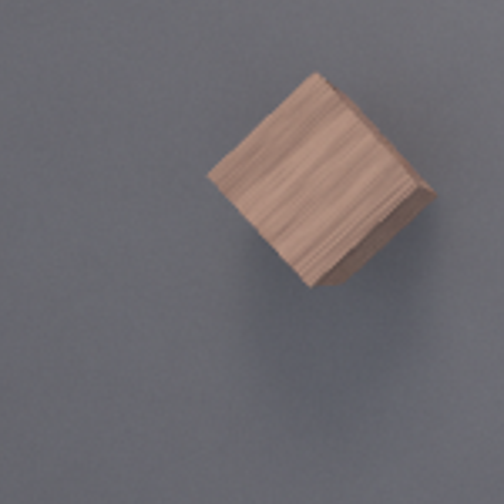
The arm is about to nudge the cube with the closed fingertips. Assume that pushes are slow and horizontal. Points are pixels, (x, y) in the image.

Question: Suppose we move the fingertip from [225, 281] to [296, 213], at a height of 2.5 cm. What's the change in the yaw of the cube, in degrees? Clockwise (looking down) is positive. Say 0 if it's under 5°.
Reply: 0
